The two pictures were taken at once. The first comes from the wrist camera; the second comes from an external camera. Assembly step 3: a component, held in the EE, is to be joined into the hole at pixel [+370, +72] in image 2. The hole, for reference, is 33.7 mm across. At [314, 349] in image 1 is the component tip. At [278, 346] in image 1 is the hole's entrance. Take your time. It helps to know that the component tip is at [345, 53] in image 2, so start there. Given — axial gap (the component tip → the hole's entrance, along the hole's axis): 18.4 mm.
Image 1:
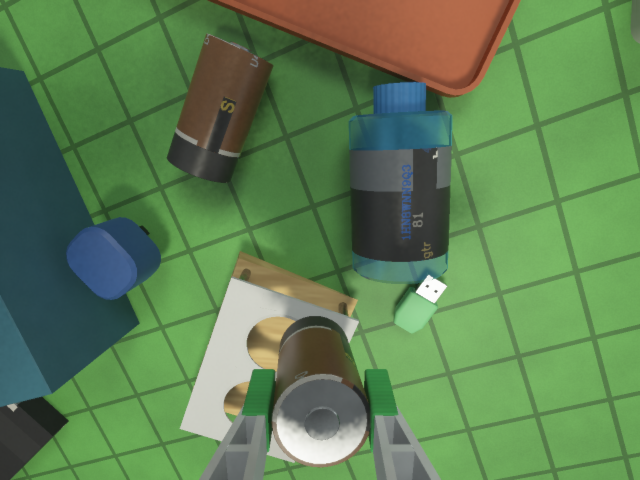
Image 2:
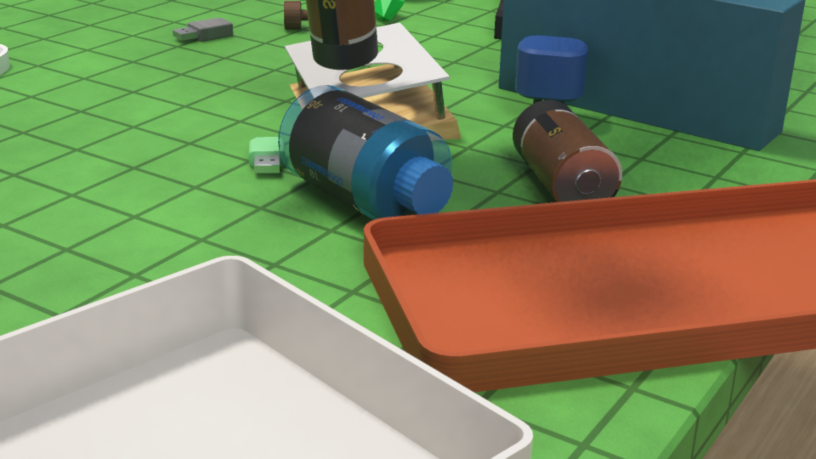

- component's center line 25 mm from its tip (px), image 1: [316, 372]
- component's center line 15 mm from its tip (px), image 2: [342, 26]
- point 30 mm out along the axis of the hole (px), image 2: [362, 17]
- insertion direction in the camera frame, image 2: [0.12, 0.87, 0.47]
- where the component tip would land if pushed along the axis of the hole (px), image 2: [350, 88]
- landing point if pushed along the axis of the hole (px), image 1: [314, 329]
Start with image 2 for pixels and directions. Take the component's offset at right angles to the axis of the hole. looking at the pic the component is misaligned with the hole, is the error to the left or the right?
to the left
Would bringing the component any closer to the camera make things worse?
Yes
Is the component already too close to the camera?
Yes
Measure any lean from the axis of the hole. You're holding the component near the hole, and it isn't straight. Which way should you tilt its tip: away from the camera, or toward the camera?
toward
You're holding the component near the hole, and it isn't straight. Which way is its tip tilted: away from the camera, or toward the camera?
away
